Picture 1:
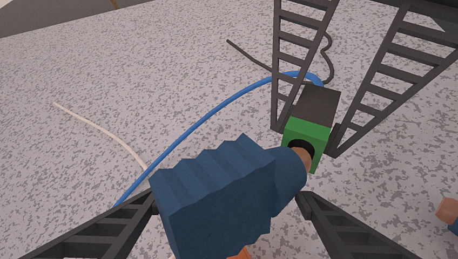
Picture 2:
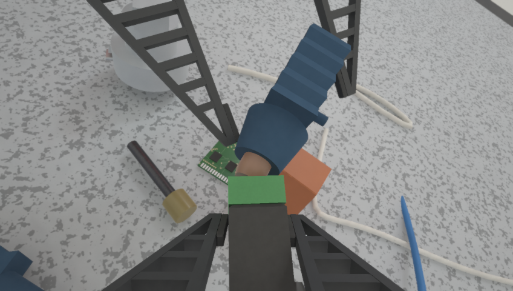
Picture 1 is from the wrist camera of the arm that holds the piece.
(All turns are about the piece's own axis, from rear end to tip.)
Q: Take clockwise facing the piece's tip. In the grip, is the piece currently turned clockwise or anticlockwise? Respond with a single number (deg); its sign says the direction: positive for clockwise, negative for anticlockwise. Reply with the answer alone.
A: +6
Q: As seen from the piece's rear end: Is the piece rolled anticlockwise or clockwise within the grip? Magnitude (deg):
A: Anticlockwise, 6 degrees
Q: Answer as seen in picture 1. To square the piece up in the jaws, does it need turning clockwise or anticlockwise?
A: Clockwise
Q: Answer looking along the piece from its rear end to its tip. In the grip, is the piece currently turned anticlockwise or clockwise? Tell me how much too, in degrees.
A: Anticlockwise, 6 degrees
